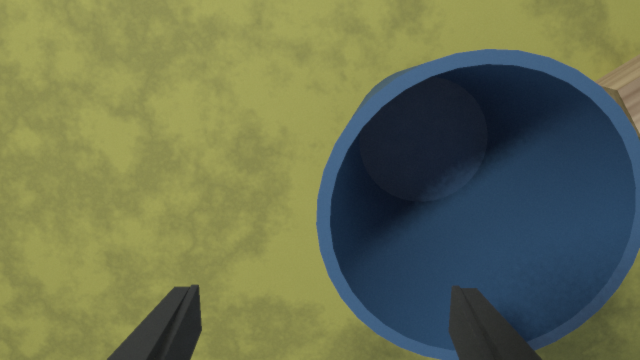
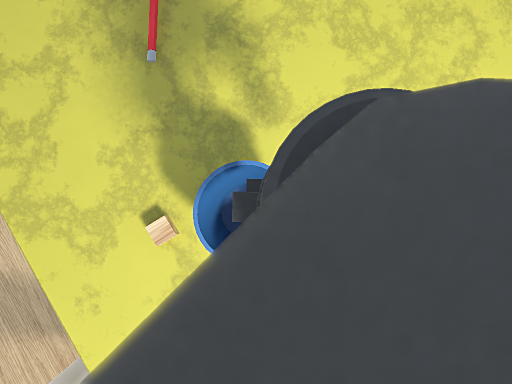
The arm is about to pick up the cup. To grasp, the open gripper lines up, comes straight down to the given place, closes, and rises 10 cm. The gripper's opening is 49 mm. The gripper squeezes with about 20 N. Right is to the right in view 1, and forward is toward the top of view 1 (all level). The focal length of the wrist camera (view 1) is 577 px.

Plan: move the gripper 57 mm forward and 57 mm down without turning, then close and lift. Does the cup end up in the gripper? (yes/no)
no

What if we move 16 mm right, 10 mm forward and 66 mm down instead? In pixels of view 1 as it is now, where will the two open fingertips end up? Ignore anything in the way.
(297, 171) and (459, 172)

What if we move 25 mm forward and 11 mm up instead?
(178, 206) and (472, 207)
